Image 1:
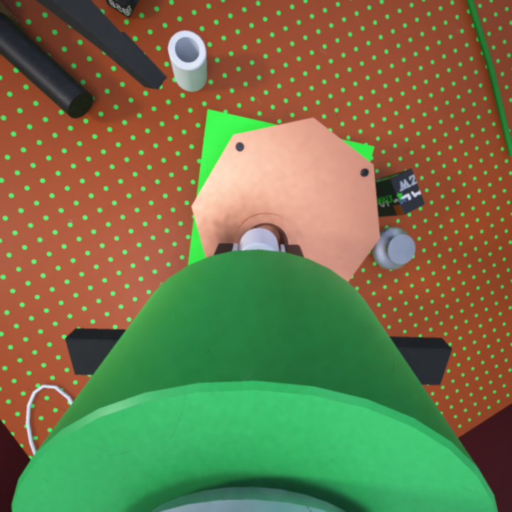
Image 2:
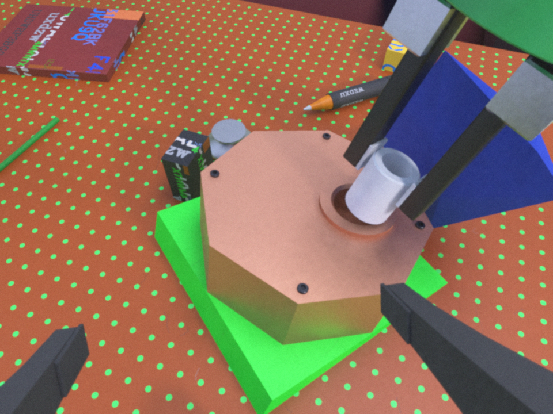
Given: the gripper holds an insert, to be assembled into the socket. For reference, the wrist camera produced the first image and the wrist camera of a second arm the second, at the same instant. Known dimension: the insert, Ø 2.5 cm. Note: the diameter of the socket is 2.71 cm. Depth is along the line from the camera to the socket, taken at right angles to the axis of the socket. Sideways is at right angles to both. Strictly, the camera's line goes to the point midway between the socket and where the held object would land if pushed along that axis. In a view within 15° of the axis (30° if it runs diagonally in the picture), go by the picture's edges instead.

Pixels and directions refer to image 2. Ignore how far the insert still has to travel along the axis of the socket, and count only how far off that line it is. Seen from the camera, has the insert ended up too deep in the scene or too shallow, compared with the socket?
Too shallow

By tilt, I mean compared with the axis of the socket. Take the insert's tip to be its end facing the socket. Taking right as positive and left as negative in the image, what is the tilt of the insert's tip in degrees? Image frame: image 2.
-10°

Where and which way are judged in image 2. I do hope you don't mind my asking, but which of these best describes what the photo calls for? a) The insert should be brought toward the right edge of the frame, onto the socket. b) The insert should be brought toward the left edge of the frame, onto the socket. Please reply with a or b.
b

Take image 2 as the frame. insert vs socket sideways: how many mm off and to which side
4.4 mm, right
